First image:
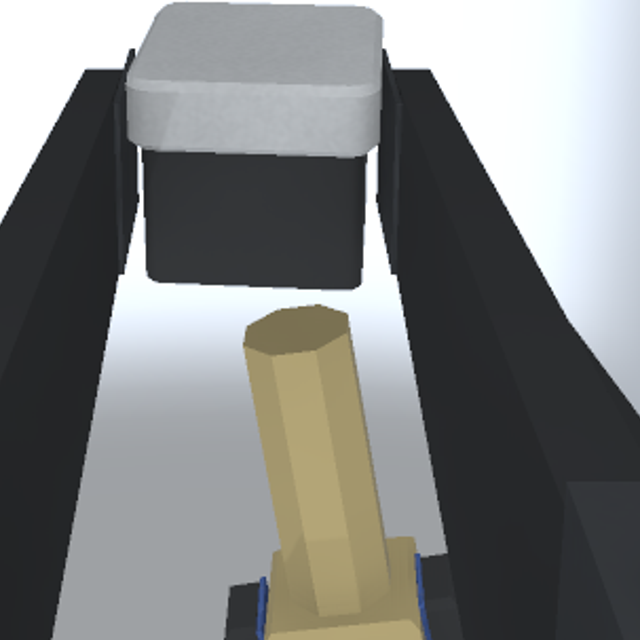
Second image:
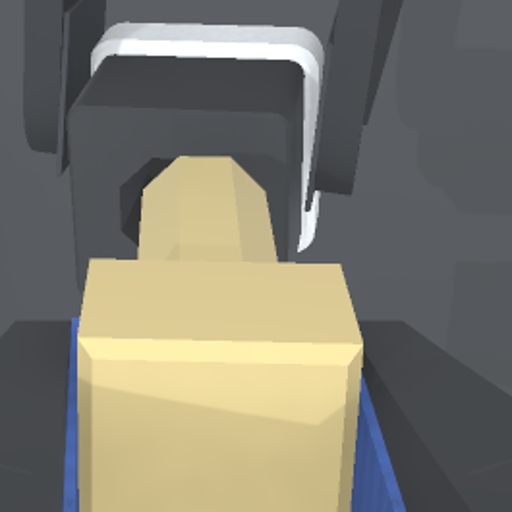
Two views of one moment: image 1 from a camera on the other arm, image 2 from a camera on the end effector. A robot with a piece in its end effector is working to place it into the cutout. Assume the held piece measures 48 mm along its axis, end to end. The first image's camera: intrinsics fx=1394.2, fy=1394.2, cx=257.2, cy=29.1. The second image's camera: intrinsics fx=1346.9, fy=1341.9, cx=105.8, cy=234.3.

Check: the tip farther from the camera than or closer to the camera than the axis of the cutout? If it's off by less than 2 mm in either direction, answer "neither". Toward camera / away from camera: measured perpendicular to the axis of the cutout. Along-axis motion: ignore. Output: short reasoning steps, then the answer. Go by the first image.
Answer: The first image: tip at (295, 329), cutout at (262, 236)
The second image: tip at (203, 214), cutout at (177, 212)
Let g be the gap along the axis, d the offset away from the first image's camera, and s the offset to the right in the first image
s ≈ 3.8 mm
In the first image it looks 10.5 mm out along the axis: 0.88 g - 0.48 d + 0.01 s = 10.5
In the second image it looks -0.8 mm out along the axis: 0.47 g + 0.85 d - 0.24 s = -0.8
Solving: g = 9.2 mm, d = -4.9 mm
Answer: closer

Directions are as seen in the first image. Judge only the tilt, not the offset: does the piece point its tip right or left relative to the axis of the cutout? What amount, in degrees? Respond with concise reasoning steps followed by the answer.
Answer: Tip at (295, 329)
30 mm back along its center line: (337, 560)
If it were straight, that would be at (295, 543)
The difference has a component of 41.1 px right
At about 8.36 px/mm, that's 41.1 / 8.36 = 4.9 mm
Its back end leans asin(4.9 / 30) = 9° that way, so its tip points left
Answer: 9 deg left

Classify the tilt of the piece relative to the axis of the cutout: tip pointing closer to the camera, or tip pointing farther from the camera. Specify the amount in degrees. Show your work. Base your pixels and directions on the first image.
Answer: Tip at (295, 329)
30 mm back along its center line: (337, 560)
If it were straight, that would be at (295, 543)
The difference has a component of 20.5 px closer to the camera
At about 5.81 px/mm, that's 20.5 / 5.81 = 3.5 mm
Its back end leans asin(3.5 / 30) = 7° that way, so its tip points farther from the camera
Answer: 7 deg farther
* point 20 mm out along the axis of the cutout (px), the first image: (262, 384)
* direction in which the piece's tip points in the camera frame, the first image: [-0.17, -0.96, -0.22]
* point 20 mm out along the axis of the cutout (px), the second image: (140, 306)
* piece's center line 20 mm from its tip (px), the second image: (207, 296)
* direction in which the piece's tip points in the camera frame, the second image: [0.05, -0.36, 0.93]
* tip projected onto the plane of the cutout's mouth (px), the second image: (217, 175)
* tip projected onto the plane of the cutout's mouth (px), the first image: (296, 257)

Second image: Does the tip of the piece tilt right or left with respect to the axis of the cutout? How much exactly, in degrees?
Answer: 7 deg left
